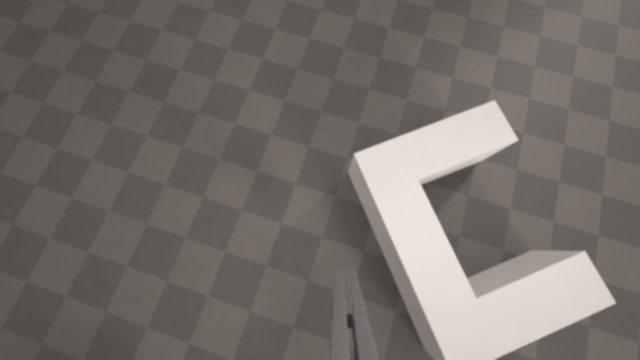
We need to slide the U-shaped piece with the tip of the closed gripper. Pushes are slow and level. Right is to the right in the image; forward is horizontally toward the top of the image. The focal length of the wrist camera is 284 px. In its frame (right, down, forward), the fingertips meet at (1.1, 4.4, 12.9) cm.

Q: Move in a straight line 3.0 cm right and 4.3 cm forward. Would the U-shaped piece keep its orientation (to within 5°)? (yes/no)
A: no

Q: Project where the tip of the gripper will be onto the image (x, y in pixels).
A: (404, 183)

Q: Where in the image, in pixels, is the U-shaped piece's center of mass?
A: (446, 231)

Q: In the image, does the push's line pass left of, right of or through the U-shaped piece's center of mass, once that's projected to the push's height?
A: Left of it

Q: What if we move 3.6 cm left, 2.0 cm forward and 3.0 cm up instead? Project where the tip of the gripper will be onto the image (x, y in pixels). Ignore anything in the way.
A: (253, 227)
